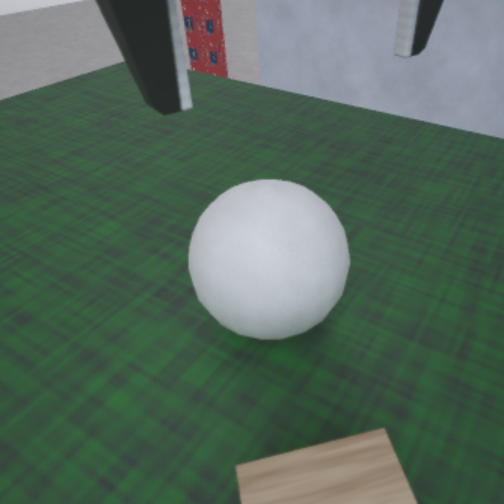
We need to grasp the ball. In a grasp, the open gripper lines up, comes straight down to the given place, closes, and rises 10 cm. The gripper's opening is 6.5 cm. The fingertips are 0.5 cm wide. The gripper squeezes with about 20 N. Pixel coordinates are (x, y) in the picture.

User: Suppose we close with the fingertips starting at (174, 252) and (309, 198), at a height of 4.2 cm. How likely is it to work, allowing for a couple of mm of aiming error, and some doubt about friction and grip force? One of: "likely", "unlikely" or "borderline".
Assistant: borderline
